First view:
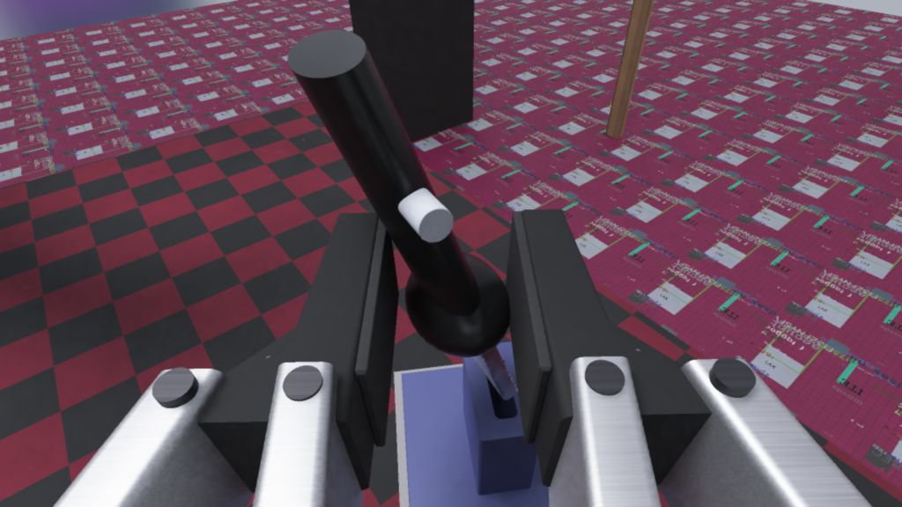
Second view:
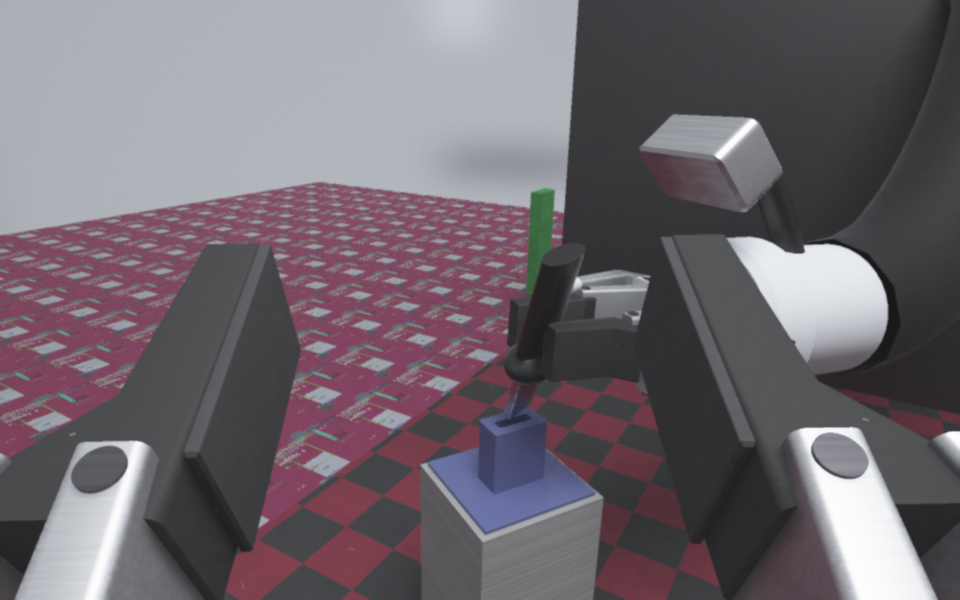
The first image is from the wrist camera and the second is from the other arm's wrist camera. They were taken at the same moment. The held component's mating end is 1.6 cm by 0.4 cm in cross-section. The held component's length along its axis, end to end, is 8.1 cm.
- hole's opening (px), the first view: [499, 386]
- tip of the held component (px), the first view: [495, 374]
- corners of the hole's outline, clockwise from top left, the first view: [482, 359], [503, 357], [519, 416], [495, 419]
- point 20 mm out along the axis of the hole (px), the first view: [504, 335]
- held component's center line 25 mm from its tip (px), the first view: [462, 311]
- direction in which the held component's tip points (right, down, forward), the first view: [0.34, 0.69, 0.64]
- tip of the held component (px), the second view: [517, 409]
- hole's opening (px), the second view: [513, 420]
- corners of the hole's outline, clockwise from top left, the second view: [493, 422], [526, 413], [533, 418], [499, 428]
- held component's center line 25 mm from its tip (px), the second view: [529, 367]
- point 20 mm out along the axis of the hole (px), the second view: [515, 380]
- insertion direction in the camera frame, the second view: [-0.02, 0.95, 0.32]
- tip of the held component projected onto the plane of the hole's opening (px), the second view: [516, 421]
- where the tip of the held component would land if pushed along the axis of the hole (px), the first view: [494, 389]
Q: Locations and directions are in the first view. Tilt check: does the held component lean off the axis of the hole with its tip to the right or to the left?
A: right
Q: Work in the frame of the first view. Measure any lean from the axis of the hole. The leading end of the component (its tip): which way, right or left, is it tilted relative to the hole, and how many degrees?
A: Right, 18.1°
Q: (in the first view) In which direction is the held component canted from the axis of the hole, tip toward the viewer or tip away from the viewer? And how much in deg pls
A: 5.0° away
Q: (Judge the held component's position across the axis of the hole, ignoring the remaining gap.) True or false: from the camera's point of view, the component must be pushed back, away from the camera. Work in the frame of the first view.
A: True
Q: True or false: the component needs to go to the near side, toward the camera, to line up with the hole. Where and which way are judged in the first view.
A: False
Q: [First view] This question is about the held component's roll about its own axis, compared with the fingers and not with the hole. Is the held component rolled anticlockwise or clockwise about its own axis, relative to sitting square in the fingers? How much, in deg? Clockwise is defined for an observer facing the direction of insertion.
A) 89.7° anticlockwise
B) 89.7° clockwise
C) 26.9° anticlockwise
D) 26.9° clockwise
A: C
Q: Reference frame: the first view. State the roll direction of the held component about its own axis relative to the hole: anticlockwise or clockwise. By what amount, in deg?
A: 19.9° anticlockwise
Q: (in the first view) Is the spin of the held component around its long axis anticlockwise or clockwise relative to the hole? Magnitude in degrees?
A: 19.9° anticlockwise
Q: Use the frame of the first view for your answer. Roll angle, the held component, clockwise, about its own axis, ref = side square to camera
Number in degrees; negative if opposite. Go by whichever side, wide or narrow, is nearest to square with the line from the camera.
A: -7.3
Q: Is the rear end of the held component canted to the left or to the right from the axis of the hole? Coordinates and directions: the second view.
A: right
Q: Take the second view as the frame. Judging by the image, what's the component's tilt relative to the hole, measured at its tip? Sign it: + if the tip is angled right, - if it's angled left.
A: -10.2°
